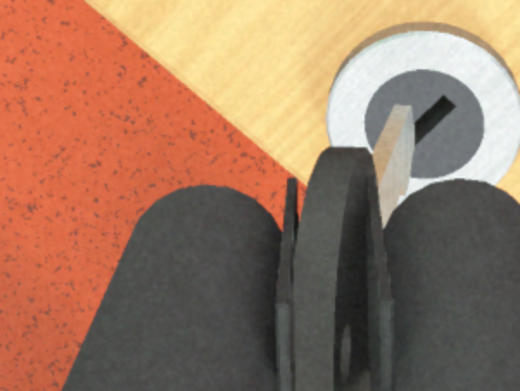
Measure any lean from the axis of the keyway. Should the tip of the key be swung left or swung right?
It should be swung left.
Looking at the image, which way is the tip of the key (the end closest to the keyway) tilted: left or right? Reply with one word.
right
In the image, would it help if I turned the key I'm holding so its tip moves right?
No
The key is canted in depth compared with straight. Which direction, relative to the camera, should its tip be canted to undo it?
Toward the camera
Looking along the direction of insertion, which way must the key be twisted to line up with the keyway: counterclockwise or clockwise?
clockwise
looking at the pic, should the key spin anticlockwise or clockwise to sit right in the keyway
clockwise
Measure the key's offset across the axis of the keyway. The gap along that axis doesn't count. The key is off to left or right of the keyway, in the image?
Left
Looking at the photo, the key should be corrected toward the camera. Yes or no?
No
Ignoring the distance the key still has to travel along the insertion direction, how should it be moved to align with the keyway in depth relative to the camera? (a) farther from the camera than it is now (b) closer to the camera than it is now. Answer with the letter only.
a
